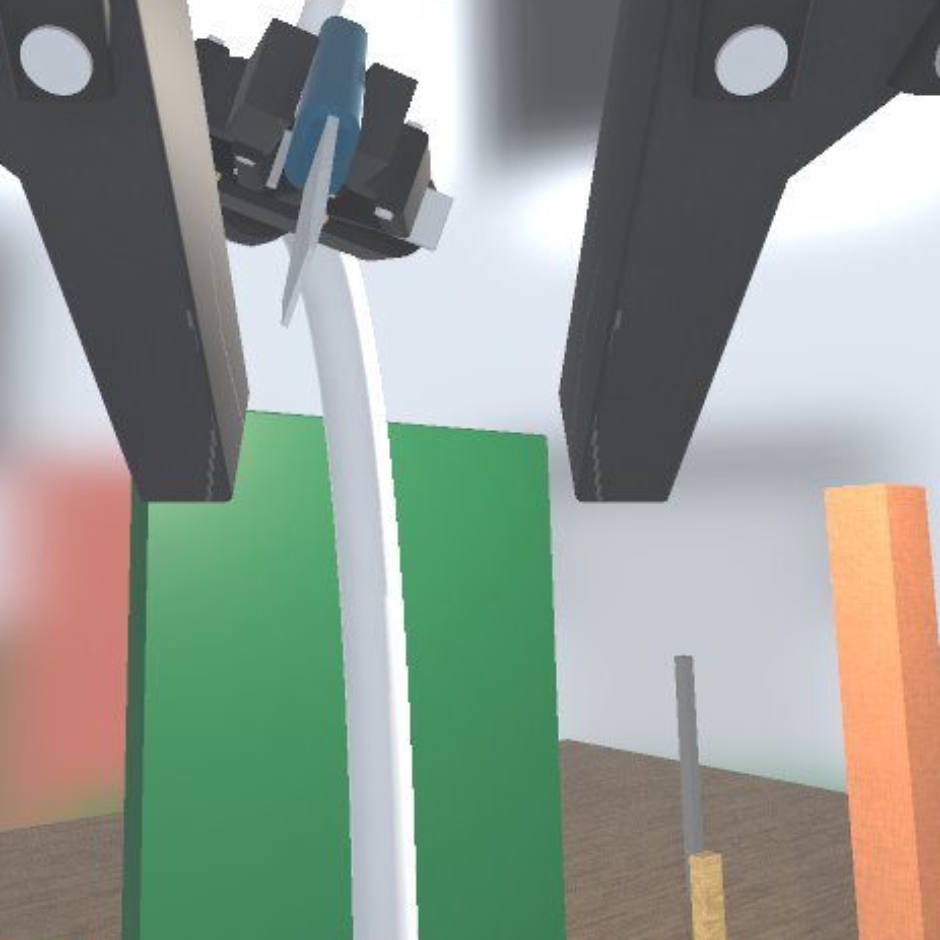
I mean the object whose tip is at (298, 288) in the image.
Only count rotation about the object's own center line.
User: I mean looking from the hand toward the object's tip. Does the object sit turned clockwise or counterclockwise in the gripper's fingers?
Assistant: Clockwise
